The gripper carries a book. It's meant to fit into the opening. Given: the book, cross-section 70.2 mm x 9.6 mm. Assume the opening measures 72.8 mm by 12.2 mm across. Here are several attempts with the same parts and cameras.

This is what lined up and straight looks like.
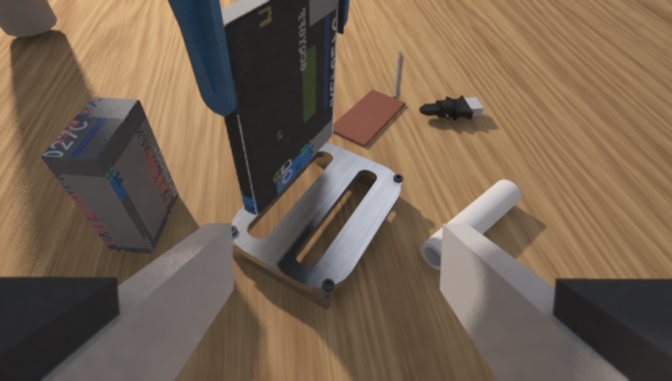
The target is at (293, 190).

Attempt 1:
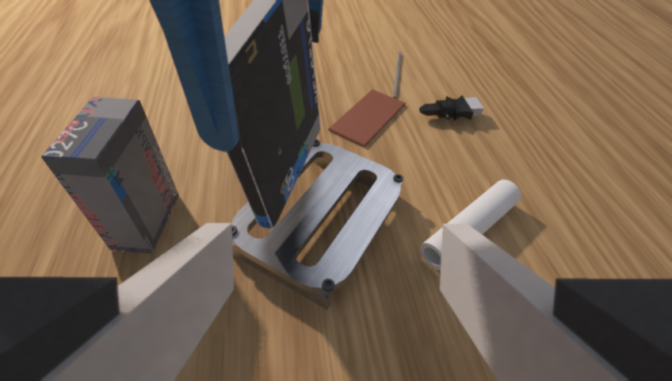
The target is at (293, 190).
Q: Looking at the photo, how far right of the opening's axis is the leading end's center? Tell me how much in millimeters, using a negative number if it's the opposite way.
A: -0.3
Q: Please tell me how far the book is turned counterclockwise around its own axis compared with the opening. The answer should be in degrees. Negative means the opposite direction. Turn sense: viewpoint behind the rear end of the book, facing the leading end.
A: +12.2
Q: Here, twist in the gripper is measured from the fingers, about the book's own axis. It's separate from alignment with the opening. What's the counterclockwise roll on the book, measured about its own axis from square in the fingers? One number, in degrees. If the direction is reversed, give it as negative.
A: -0.1
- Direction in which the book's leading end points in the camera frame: [0.03, 0.57, 0.82]
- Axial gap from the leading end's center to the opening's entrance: 14.1 mm

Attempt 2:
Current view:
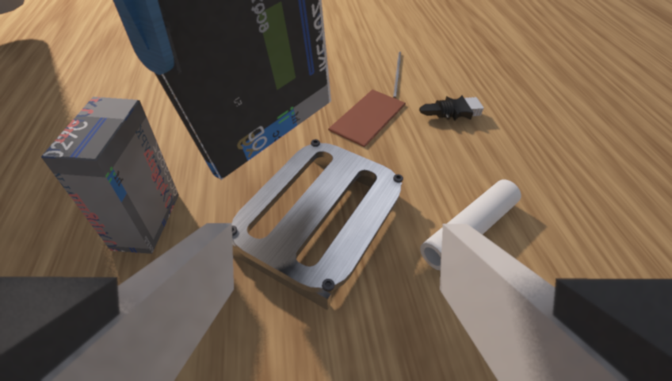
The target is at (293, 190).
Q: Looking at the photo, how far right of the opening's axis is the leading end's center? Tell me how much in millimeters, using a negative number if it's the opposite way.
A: -7.6
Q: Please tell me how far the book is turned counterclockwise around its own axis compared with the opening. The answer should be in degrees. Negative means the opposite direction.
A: -16.2
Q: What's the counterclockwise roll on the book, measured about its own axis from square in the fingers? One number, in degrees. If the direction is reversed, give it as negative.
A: -16.2
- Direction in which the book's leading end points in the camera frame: [0.05, 0.56, 0.83]
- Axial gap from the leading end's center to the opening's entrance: 36.0 mm

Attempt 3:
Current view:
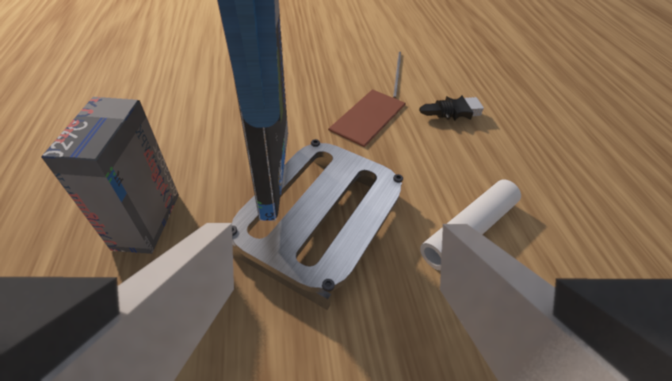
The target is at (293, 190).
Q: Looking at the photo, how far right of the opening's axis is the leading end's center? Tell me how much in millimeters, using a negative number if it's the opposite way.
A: -9.3
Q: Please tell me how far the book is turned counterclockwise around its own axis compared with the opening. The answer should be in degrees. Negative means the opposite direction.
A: +30.8
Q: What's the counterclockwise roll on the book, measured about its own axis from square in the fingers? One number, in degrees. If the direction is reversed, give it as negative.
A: -6.1
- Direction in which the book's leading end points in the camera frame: [-0.04, 0.69, 0.72]
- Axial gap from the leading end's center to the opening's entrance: 9.4 mm

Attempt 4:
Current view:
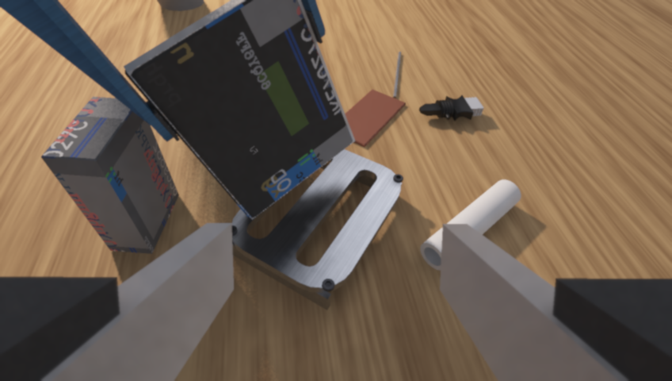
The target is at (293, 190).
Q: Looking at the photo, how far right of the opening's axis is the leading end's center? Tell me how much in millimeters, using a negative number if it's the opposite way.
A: +4.4
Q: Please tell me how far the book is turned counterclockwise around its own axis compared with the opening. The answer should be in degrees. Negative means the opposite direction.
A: -24.3
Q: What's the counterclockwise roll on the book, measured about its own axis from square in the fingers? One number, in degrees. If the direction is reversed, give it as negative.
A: 0.0
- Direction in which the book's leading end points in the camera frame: [0.30, 0.62, 0.72]
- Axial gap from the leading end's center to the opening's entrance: 11.0 mm

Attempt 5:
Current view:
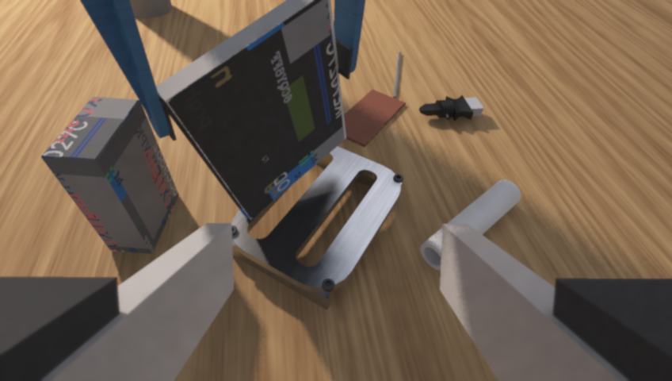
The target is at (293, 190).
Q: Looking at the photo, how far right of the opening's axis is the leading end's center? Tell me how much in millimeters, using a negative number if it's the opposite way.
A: +1.5
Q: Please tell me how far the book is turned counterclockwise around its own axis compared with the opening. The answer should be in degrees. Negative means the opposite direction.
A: -16.1
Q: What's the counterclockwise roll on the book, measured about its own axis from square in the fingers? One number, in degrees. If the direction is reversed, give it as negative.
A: +7.0
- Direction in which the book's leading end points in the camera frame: [0.08, 0.49, 0.87]
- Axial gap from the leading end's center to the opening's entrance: 10.3 mm

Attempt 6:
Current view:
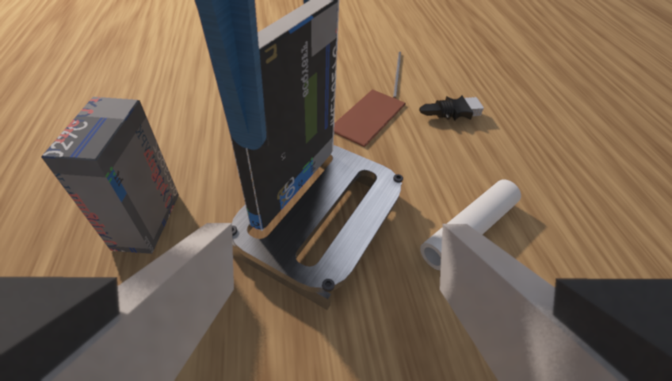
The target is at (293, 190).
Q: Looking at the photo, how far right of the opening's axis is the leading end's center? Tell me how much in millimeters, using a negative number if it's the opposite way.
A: +0.7
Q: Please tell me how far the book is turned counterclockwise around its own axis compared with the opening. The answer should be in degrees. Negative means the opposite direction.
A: 0.0
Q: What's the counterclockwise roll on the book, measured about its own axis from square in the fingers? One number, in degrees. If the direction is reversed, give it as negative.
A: -12.5
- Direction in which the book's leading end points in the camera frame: [-0.04, 0.68, 0.74]
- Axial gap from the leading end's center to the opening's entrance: 3.2 mm

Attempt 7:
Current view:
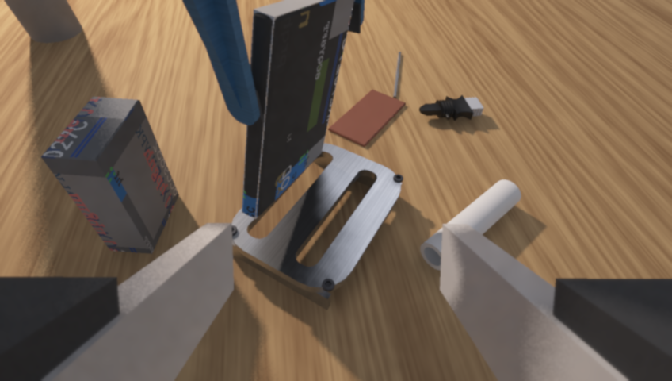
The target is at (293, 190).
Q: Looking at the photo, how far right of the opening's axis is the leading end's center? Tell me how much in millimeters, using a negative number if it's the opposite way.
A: -3.5
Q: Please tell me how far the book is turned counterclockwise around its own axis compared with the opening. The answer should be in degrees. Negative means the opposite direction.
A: +4.5
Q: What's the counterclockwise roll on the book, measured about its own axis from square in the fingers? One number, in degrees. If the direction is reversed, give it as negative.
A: +3.7
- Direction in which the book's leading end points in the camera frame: [-0.20, 0.76, 0.62]
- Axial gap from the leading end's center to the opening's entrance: 11.7 mm
